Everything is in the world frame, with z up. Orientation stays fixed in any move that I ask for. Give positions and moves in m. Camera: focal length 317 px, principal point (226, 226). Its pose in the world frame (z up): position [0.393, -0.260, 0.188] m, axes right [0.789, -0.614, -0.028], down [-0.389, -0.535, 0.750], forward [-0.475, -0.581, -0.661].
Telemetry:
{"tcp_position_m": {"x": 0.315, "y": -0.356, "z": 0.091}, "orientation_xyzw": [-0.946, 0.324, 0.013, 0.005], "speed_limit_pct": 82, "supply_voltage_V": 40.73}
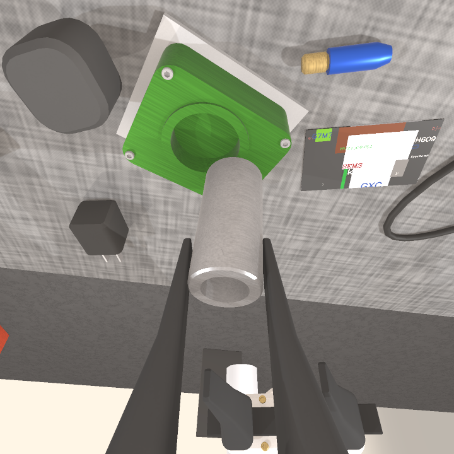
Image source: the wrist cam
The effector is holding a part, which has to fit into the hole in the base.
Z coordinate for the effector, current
0.091

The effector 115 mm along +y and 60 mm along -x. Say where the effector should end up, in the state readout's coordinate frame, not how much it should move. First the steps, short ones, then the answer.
Now at {"x": 0.315, "y": -0.356, "z": 0.091}
Move by {"x": -0.060, "y": 0.115, "z": 0.000}
x: 0.315 - 0.060 = 0.255
y: -0.356 + 0.115 = -0.241
z: 0.091 + 0.000 = 0.091
=> {"x": 0.255, "y": -0.241, "z": 0.091}

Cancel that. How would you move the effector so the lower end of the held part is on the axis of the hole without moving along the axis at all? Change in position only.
{"x": -0.002, "y": 0.025, "z": 0.000}
